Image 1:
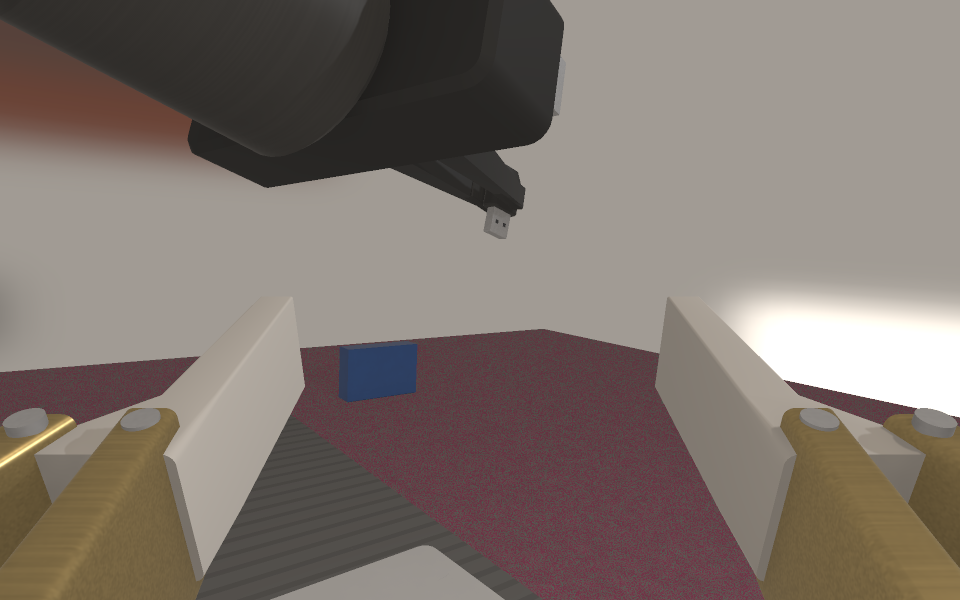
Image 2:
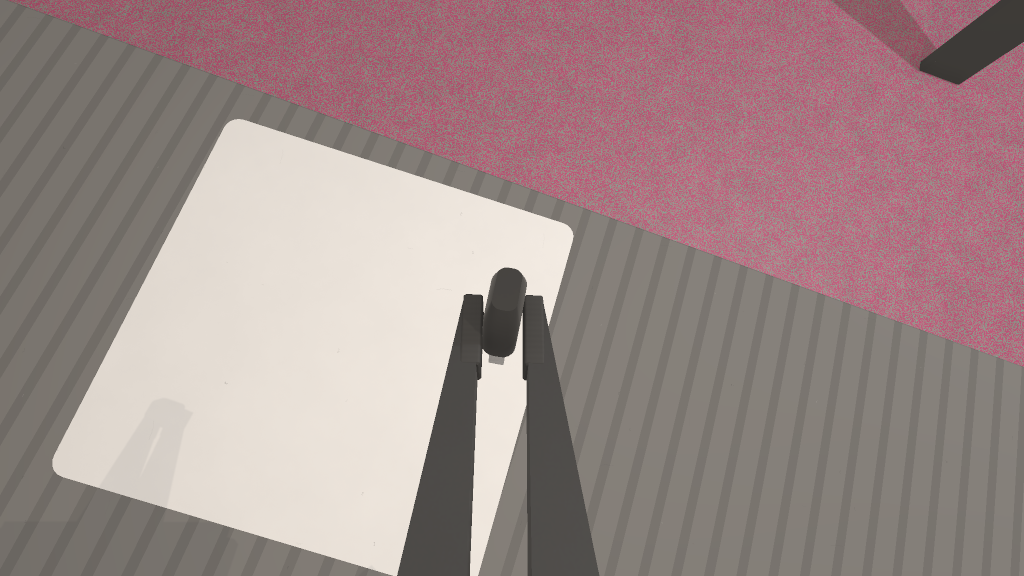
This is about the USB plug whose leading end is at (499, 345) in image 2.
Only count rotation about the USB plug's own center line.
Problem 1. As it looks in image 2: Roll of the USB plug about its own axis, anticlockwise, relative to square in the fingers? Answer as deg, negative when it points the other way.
-9
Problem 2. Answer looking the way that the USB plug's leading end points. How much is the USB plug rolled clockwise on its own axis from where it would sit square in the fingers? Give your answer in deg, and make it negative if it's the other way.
+9
